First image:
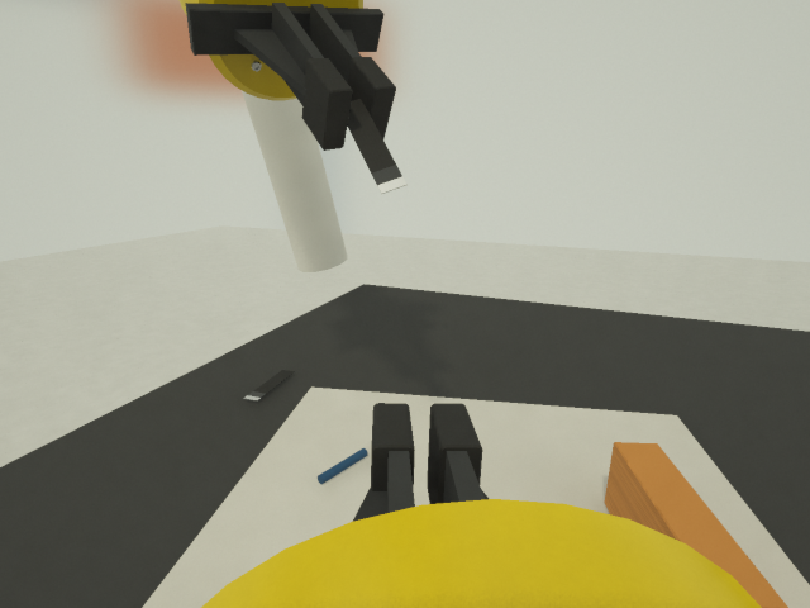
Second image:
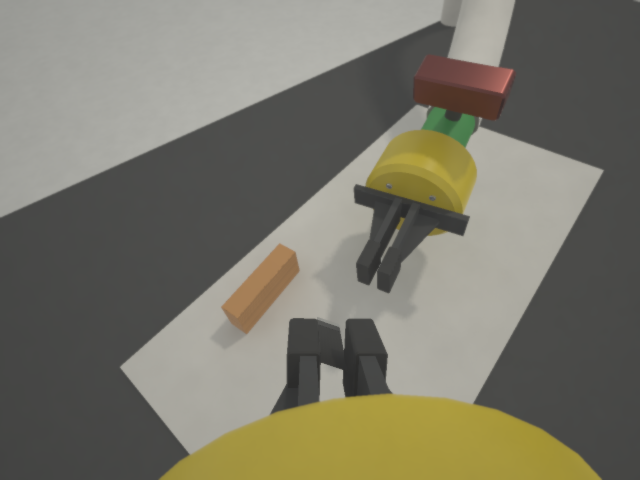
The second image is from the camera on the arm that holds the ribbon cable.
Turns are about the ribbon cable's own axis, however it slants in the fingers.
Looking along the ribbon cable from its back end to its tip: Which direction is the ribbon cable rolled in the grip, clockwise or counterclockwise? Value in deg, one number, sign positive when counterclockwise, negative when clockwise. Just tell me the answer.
-18
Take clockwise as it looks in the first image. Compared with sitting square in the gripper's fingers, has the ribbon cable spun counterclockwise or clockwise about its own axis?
counterclockwise
